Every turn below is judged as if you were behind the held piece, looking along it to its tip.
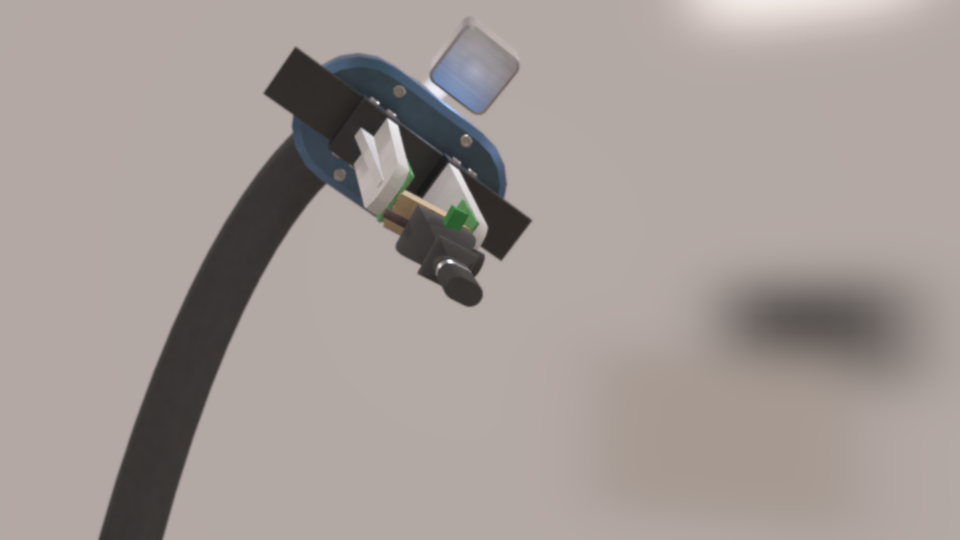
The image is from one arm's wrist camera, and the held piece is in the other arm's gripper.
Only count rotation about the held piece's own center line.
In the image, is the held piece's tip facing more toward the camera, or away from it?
toward
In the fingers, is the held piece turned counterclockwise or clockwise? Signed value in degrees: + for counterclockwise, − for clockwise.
-7
